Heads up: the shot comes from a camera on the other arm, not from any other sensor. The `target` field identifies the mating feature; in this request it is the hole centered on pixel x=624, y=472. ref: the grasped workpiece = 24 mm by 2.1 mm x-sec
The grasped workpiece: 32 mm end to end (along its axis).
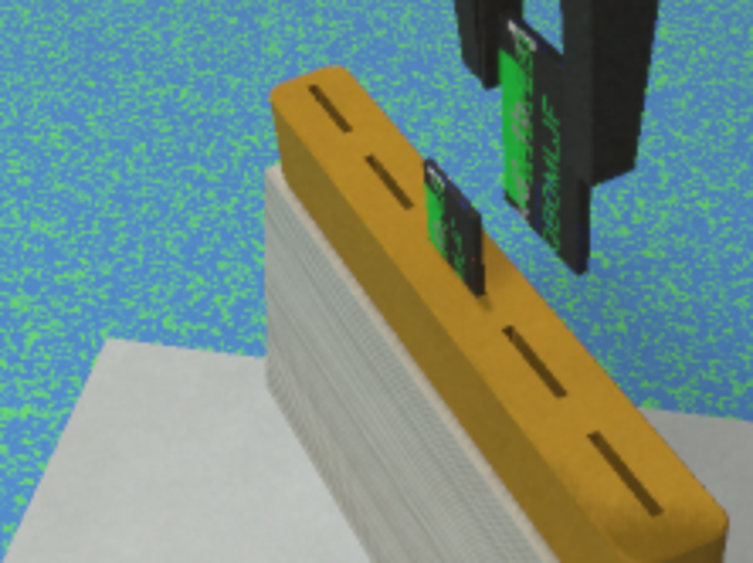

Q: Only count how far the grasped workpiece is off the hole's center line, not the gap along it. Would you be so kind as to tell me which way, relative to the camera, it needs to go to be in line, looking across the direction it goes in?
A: Toward the camera
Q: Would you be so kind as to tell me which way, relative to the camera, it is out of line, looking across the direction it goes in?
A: Away from the camera
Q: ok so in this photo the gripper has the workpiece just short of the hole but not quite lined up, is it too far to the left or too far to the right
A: too far to the left
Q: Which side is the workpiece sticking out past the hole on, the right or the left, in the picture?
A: left
